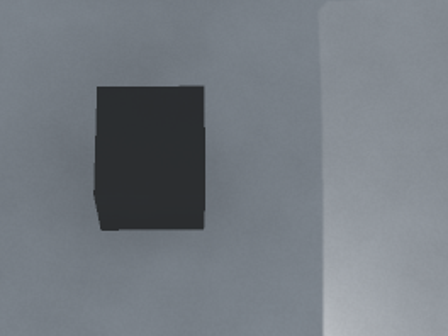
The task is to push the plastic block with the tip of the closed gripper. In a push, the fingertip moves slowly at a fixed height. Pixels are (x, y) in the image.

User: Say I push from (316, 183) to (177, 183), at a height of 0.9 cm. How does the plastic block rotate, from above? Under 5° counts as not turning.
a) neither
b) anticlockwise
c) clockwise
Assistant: c
